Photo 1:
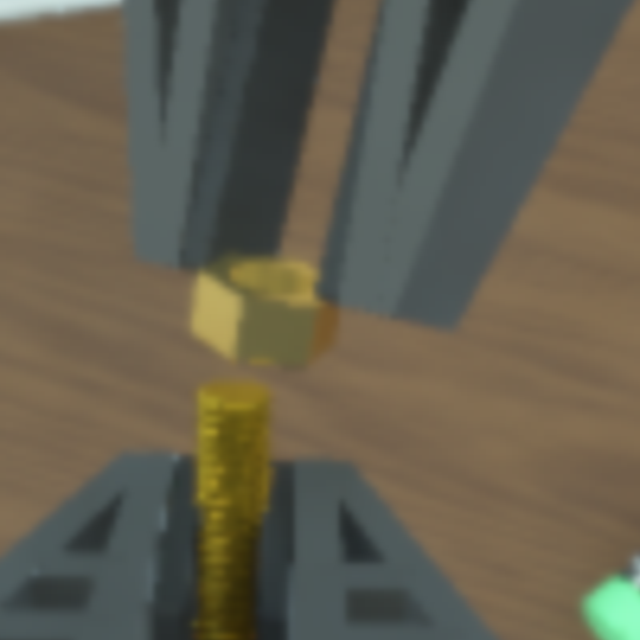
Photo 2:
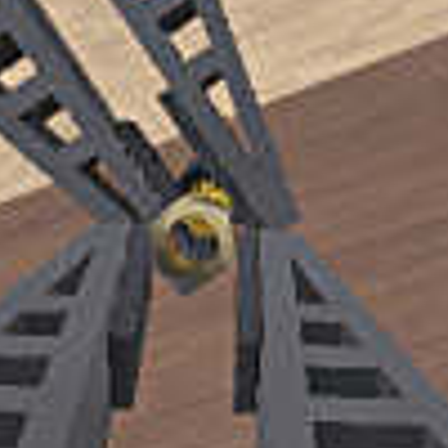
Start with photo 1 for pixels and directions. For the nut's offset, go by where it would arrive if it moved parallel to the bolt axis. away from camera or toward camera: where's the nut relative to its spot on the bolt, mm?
away from camera, 1.4 mm
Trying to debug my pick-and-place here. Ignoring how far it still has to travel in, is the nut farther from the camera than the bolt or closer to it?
Farther
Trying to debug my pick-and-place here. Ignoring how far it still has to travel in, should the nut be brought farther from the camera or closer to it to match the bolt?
Closer
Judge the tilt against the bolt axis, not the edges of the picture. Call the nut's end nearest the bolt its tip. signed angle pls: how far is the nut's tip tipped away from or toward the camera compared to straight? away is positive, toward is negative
+5°
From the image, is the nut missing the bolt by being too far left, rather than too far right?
No
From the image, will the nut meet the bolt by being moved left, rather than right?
Yes
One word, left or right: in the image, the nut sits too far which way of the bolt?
right
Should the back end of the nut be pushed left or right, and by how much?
Left, 7°
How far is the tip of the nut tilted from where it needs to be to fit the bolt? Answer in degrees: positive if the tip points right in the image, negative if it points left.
-7°
